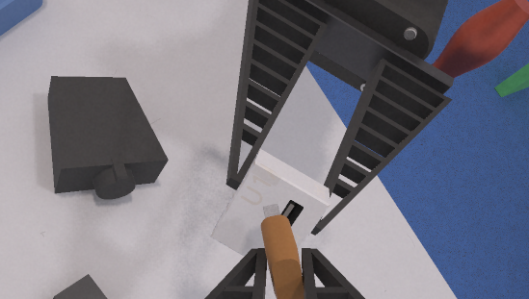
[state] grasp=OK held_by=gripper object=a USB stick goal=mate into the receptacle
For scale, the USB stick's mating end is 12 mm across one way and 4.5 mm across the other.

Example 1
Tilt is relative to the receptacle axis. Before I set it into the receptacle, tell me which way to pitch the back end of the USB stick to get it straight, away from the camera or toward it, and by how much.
Toward the camera by 4.7°
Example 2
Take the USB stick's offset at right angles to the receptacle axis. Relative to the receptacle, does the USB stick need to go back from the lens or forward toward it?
Back from the lens, 0.9 mm.
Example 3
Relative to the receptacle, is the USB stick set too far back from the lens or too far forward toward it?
Too far forward toward the lens, 0.9 mm.
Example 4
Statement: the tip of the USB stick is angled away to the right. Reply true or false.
false
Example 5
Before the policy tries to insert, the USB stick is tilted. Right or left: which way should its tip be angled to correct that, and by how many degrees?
Right, 12.1 degrees
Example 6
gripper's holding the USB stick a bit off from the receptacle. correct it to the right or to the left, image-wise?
to the right
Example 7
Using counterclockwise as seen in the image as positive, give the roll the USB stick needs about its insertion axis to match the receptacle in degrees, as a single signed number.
-40.6
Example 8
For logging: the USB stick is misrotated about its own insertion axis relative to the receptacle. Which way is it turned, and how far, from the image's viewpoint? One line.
counterclockwise 40.6 degrees
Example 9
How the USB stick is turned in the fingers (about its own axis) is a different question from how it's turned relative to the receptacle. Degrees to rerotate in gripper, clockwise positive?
+8.8°
